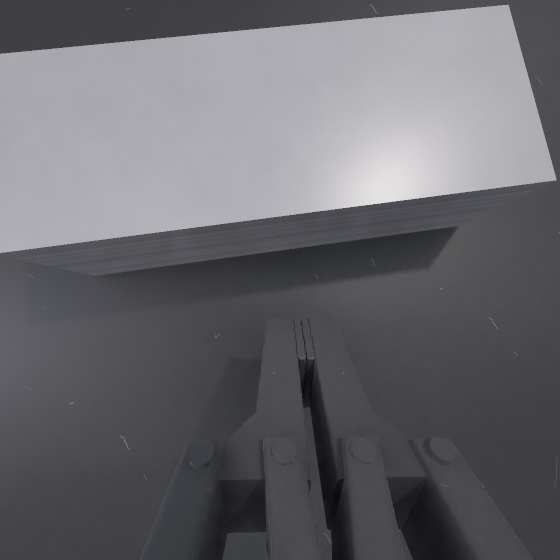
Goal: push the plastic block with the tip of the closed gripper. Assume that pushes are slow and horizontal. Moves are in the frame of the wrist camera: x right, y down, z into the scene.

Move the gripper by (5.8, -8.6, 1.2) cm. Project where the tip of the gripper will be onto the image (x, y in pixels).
(445, 116)

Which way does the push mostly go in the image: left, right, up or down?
up

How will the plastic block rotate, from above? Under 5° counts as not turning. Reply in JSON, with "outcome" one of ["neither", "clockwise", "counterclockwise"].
{"outcome": "counterclockwise"}

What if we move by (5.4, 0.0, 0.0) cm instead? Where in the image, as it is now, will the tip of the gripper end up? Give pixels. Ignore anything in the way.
(455, 342)
